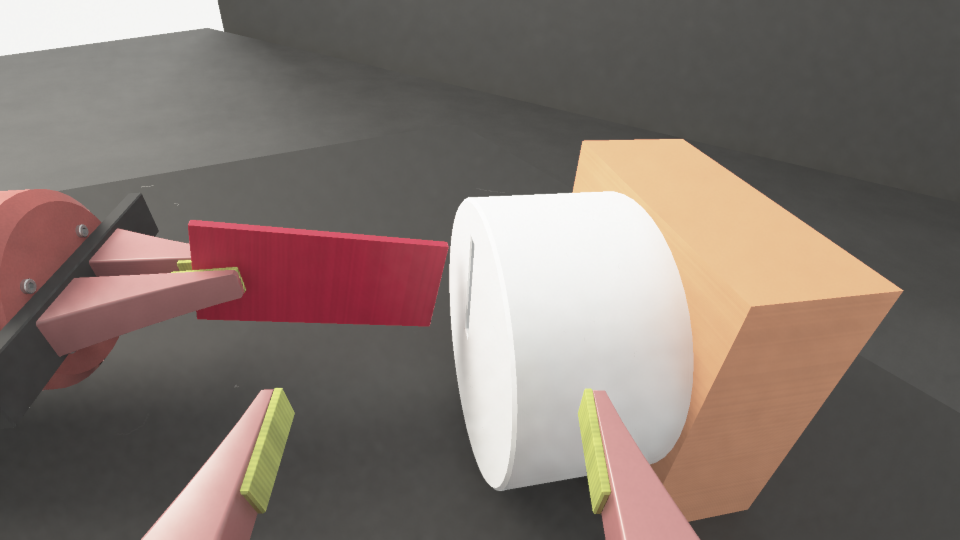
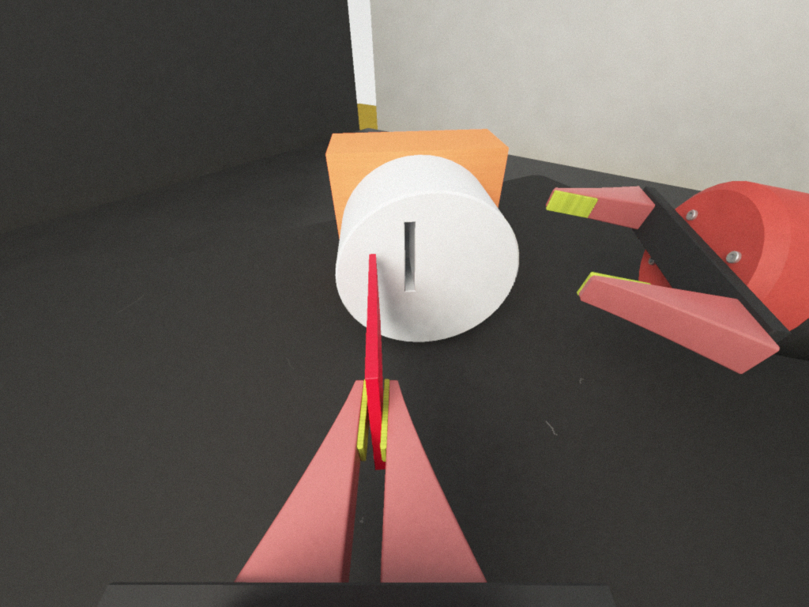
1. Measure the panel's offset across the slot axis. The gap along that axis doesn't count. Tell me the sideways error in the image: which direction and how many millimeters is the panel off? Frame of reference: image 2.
Left, 21.1 mm

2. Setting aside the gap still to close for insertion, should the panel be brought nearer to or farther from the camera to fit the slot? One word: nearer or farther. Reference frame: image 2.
nearer

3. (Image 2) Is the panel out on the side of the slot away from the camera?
Yes

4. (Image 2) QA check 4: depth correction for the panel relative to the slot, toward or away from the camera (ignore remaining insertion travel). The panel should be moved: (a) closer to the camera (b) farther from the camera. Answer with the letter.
a

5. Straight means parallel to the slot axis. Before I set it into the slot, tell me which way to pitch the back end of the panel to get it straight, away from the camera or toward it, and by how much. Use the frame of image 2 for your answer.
Away from the camera by 10°
